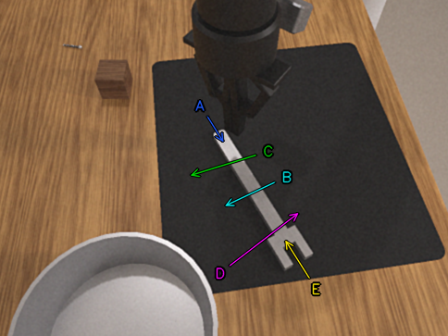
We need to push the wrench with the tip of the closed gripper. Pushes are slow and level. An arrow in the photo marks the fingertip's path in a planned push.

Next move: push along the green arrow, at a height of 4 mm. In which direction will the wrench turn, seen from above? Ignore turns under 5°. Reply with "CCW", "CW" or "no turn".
CCW
